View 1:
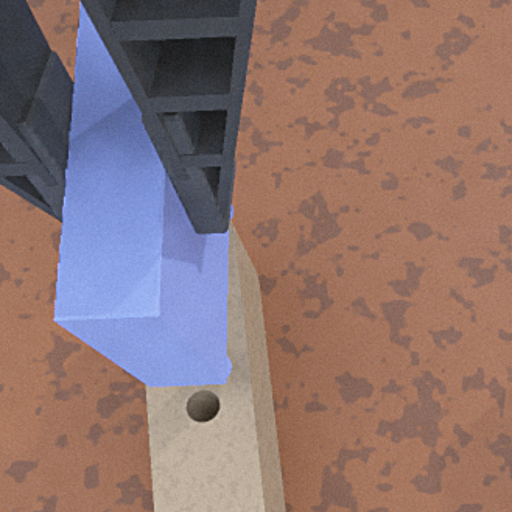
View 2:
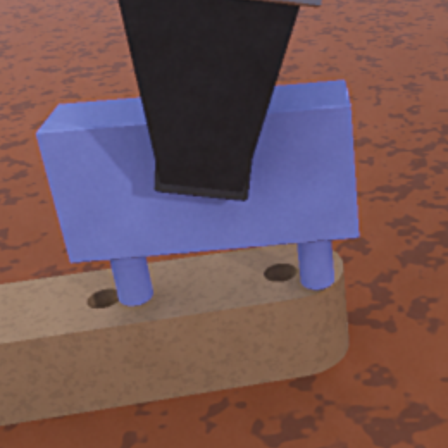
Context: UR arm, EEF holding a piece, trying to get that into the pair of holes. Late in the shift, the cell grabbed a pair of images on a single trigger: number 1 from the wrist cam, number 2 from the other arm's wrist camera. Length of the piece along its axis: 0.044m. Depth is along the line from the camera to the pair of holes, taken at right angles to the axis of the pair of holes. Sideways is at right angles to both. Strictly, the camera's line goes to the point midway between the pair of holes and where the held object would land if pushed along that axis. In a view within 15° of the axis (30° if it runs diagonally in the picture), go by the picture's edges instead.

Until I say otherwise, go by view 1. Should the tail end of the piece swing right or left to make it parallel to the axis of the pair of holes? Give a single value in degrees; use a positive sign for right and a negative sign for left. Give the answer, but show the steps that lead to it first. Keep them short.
Bottom at (217, 288)
30 mm back along its center line: (159, 202)
If it were straight, that would be at (159, 202)
The difference has a component of 0.0 px left
At about 5.47 px/mm, that's 0.0 / 5.47 = 0.0 mm
Its tail end leans asin(0.0 / 30) = 0° that way
So: 0
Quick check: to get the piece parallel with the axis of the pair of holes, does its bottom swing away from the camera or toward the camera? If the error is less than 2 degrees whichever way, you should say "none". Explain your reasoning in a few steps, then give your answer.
Bottom at (217, 288)
30 mm back along its center line: (159, 202)
If it were straight, that would be at (159, 202)
The difference has a component of 0.0 px toward the camera
At about 4.85 px/mm, that's 0.0 / 4.85 = 0.0 mm
Its tail end leans asin(0.0 / 30) = 0° that way
So: none
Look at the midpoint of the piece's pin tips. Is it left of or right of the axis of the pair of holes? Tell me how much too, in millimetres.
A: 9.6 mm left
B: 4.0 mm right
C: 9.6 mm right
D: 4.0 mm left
C
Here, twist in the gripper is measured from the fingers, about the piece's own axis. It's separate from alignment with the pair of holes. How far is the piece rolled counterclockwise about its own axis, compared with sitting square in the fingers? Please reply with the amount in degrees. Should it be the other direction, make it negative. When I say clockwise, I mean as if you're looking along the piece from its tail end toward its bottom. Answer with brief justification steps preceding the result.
Across its bottom, its midline runs from (202, 289) to (233, 288)
Square in the fingers, that would run from (202, 289) to (233, 288)
So it's rolled about 0°
So: 0
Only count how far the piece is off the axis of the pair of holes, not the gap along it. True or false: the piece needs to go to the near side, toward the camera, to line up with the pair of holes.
True
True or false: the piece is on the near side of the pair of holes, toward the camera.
False
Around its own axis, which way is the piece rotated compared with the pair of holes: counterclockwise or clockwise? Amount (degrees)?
Clockwise, 6 degrees
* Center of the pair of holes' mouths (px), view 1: (195, 326)
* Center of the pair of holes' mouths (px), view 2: (193, 285)
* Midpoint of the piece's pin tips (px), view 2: (227, 289)
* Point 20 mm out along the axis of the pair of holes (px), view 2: (179, 209)
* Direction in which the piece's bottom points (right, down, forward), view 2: [0.07, 0.89, 0.45]
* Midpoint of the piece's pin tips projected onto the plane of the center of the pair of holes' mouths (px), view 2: (228, 296)
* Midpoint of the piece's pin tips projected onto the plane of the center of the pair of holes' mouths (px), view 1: (220, 292)
